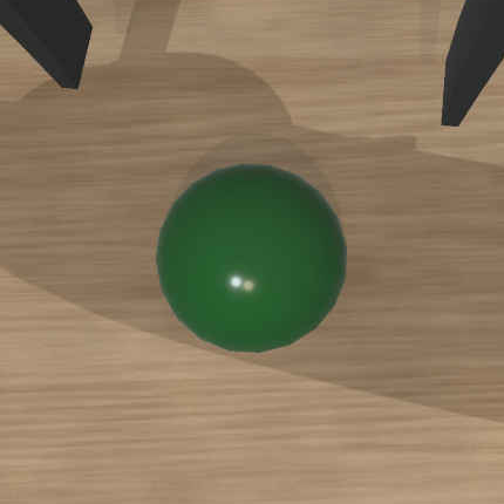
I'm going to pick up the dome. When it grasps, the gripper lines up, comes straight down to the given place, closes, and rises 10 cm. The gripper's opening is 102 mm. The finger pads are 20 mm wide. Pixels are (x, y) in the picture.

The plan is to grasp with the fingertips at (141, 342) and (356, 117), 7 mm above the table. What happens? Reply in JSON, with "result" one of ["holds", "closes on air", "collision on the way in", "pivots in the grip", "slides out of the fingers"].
{"result": "holds"}
